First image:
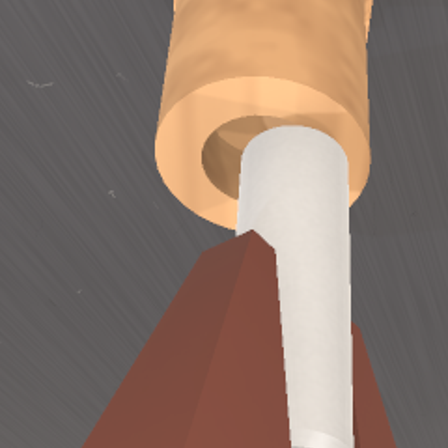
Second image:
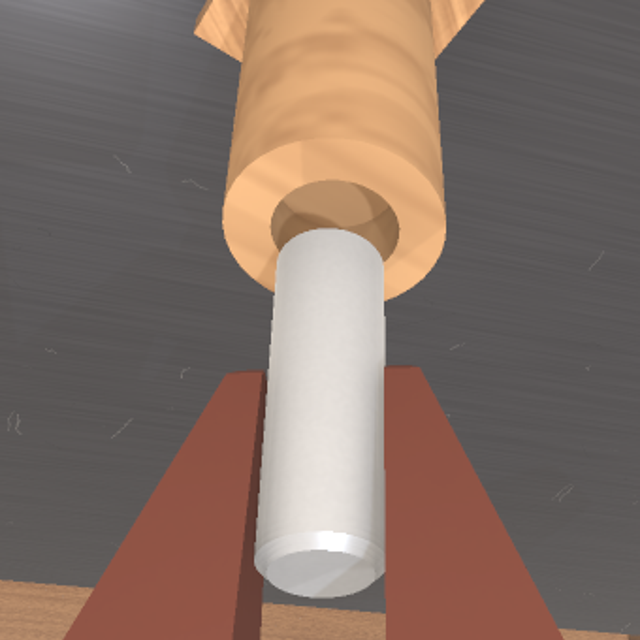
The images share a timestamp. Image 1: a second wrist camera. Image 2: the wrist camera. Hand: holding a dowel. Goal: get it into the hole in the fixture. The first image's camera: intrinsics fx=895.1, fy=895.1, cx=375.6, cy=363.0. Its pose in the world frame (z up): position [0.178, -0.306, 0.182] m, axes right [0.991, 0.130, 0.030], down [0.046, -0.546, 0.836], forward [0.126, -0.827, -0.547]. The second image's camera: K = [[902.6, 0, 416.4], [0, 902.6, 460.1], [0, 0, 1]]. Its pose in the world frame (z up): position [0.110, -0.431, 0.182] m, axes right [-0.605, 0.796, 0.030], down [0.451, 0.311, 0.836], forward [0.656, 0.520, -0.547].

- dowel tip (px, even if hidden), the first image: (295, 159)
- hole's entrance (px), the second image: (335, 231)
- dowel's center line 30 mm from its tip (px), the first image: (289, 353)
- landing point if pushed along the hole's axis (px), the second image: (330, 257)
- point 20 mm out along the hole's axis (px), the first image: (257, 284)
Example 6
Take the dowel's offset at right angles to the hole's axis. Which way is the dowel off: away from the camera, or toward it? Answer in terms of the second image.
away
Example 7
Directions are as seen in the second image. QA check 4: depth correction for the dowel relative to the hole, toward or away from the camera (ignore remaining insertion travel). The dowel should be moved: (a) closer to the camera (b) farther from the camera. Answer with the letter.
a
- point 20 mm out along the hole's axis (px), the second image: (332, 355)
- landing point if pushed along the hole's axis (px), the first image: (295, 154)
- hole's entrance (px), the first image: (263, 163)
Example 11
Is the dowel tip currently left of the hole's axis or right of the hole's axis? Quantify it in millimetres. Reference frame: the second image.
left, 0.5 mm
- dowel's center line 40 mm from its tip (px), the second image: (322, 537)
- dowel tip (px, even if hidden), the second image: (330, 261)
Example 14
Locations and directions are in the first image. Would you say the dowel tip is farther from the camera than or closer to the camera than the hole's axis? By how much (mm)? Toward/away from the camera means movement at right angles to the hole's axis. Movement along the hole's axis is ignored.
closer, 1.8 mm
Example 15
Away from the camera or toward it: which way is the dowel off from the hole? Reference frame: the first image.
toward
